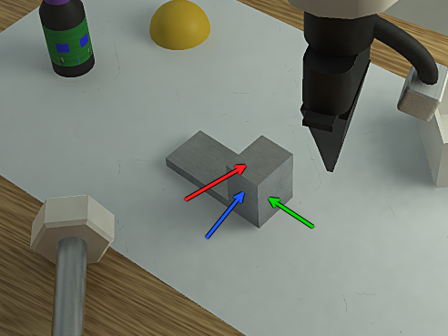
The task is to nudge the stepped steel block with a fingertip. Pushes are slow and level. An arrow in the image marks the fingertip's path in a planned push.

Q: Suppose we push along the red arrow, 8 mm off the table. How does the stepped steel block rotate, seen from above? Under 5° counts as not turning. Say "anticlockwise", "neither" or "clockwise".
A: clockwise
